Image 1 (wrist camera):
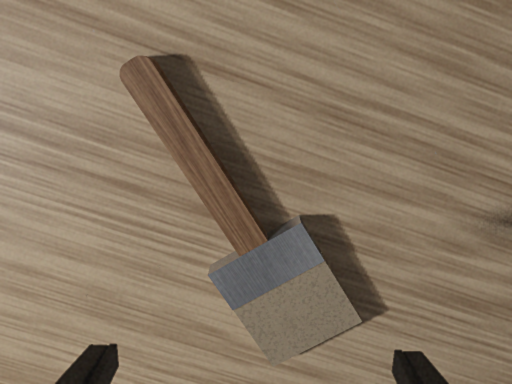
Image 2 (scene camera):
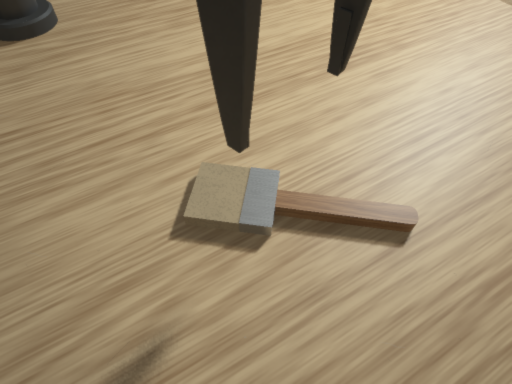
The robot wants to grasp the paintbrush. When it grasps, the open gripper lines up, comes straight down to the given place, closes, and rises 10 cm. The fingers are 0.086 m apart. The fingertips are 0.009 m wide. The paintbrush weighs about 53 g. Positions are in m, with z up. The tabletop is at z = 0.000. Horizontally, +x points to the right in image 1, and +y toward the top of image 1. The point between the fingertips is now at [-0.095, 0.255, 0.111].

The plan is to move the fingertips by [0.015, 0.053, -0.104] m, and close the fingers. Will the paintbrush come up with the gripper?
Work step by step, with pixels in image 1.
Open fingertips: [204, 137] and [370, 140]
Their height above the table: 0.008 m
Way in: a finger hits the paintbrush at [199, 135].
Answer: No.

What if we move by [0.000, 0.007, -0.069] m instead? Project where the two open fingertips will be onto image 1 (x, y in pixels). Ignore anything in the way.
[165, 247] and [349, 250]

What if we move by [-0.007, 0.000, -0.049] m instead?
[141, 279] and [342, 283]

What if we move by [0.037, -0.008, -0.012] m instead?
[238, 352] and [487, 357]

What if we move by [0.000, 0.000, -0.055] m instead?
[160, 273] and [355, 277]

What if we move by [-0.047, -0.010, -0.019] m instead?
[9, 342] and [244, 347]
